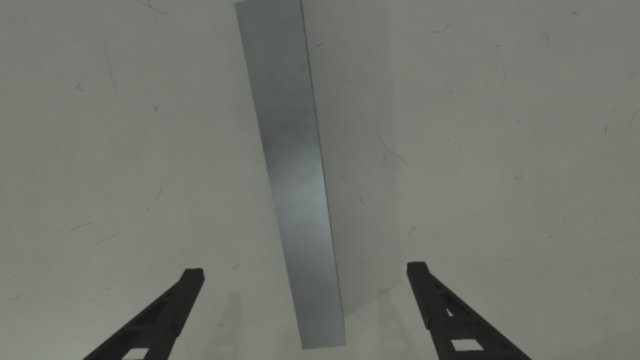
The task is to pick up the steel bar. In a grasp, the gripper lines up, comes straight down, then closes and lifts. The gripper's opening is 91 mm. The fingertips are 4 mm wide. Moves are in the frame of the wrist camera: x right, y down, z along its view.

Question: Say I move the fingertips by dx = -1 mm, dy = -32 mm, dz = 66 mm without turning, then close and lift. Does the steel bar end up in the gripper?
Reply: Yes
